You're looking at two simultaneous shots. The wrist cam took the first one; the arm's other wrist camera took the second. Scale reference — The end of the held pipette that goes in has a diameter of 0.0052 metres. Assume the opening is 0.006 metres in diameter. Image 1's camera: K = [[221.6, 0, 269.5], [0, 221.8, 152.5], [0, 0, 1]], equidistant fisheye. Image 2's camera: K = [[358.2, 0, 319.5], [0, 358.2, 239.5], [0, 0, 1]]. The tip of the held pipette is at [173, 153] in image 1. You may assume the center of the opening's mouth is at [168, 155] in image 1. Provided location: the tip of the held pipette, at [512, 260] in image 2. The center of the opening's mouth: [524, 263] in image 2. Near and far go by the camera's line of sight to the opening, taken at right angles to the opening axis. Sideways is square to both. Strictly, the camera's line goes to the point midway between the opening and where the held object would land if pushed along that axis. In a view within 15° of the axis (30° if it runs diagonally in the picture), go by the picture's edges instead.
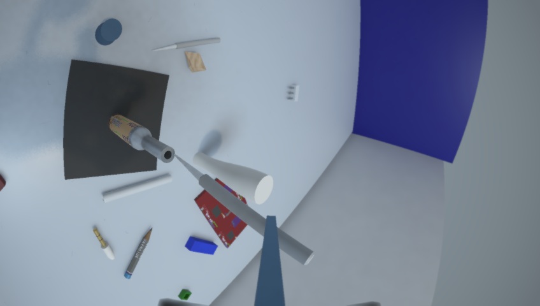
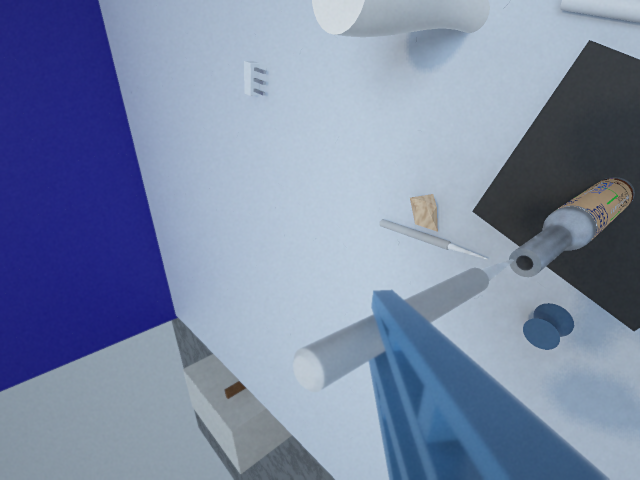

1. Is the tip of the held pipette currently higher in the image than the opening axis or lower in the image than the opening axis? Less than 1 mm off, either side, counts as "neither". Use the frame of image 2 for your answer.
neither
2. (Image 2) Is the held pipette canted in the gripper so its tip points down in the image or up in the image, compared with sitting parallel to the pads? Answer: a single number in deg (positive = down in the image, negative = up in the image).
9.9
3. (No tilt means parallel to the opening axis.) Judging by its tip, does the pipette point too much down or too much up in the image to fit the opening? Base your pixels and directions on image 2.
down
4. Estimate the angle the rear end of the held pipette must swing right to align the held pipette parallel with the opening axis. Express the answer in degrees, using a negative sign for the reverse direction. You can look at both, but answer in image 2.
-2.8
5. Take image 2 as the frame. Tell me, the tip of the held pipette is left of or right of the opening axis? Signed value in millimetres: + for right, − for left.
-3.7
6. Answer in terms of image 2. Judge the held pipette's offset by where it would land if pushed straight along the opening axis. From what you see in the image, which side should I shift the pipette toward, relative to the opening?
The right
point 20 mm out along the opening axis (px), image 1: [184, 164]
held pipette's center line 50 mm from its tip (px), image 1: [222, 195]
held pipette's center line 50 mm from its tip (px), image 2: [452, 292]
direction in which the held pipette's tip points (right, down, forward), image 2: [0.71, -0.14, 0.69]
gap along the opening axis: 1.8 mm
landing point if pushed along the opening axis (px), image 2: [514, 258]
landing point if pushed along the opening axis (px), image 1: [172, 153]
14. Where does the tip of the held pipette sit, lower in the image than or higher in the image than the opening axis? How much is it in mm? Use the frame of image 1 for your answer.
higher, 2.6 mm
